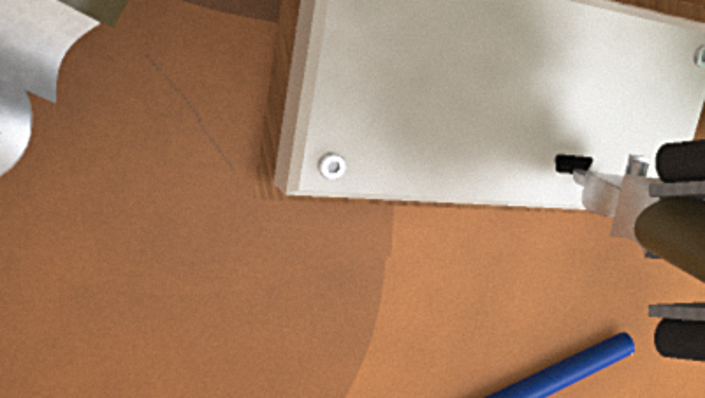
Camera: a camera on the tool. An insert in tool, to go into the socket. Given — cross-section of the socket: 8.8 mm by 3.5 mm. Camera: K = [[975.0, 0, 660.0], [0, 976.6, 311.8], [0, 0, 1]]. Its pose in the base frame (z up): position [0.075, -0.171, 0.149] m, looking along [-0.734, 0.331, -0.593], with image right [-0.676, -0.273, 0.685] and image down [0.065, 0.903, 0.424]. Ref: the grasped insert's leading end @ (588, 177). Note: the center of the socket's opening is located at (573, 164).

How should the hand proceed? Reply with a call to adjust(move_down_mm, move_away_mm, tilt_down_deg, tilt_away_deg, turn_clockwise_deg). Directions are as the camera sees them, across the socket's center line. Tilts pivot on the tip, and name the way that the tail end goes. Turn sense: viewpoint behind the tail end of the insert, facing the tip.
adjust(-0.6, -4.0, 1, 7, 0)

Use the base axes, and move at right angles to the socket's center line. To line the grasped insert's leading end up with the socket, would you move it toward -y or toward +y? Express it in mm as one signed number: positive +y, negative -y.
-2

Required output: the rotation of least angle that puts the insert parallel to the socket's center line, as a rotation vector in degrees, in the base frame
[-3, -7, 0]

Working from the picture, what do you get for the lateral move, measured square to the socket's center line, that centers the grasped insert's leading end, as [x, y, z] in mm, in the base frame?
[3.6, -1.9, -0.3]

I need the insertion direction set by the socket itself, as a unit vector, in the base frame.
[-0.07, 0.00, -1.00]

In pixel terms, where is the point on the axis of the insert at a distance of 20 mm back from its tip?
(649, 209)

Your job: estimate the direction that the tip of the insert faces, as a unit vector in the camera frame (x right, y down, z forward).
[-0.56, -0.37, 0.74]

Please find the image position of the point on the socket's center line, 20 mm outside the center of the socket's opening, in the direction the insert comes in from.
(641, 204)

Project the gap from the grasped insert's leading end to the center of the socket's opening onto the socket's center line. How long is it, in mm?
1 mm

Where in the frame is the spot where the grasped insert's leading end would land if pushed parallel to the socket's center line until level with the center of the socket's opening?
(585, 175)

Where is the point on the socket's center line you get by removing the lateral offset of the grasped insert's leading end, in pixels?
(576, 166)

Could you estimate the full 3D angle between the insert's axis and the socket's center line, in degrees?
7

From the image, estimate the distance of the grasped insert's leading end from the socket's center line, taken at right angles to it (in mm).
4
